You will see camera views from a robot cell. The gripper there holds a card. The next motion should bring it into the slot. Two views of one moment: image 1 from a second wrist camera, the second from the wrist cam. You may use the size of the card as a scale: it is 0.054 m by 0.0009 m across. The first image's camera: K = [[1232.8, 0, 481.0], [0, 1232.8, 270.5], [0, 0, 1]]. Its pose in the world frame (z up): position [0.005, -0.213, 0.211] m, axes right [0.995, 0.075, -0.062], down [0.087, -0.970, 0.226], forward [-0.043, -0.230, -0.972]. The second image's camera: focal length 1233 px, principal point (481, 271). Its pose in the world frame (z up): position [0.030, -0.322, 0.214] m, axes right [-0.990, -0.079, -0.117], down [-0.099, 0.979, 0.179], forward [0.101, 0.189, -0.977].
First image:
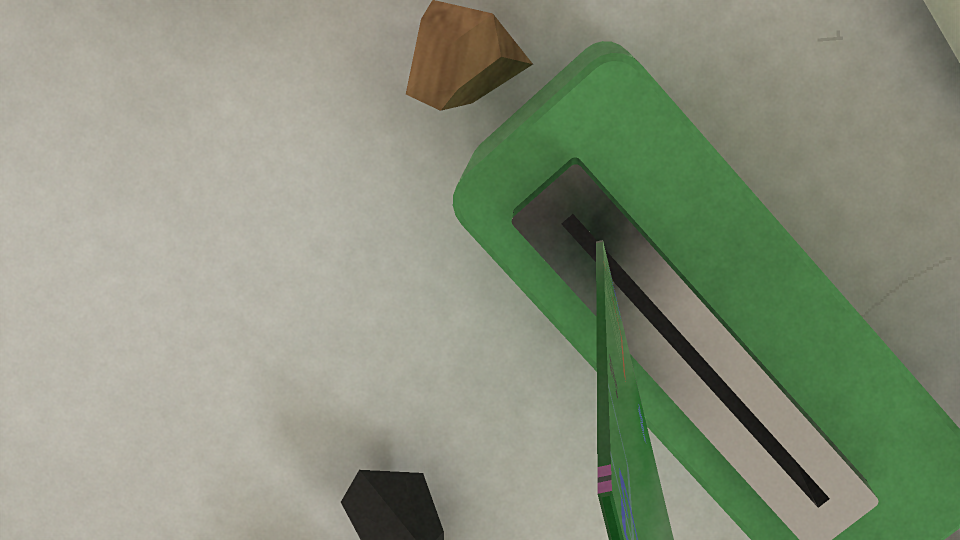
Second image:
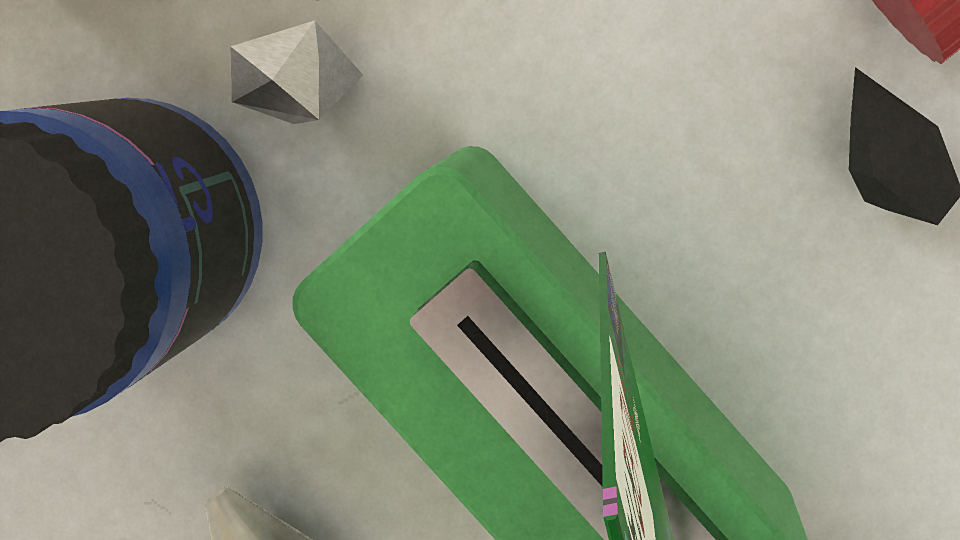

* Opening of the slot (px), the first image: (698, 363)
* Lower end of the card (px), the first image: (645, 435)
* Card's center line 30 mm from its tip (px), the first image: (657, 527)
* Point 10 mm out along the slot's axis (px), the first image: (706, 386)
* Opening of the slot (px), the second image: (590, 463)
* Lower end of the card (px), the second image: (648, 446)
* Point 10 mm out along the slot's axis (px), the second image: (588, 487)
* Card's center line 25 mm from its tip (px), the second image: (657, 521)
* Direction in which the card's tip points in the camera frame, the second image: [0.09, -0.20, 0.98]
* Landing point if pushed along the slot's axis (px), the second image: (647, 421)
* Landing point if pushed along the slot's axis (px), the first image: (640, 407)
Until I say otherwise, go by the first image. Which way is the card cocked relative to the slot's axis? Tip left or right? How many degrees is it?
Right, 1°
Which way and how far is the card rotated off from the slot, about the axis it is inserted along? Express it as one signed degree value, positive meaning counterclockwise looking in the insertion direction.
-28°
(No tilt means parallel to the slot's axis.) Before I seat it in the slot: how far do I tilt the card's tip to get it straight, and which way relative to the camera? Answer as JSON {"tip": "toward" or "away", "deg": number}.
{"tip": "toward", "deg": 2}
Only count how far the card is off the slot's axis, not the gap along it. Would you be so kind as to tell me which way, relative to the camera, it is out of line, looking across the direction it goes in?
Away from the camera
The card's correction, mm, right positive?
9.4 mm
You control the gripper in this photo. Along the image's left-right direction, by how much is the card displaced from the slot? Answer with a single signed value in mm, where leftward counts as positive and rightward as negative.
+9.4 mm
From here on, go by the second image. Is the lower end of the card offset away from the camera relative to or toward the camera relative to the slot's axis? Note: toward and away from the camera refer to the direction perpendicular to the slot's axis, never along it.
Toward
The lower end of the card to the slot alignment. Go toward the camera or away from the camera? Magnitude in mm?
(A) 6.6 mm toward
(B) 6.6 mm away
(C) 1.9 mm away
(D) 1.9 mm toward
B
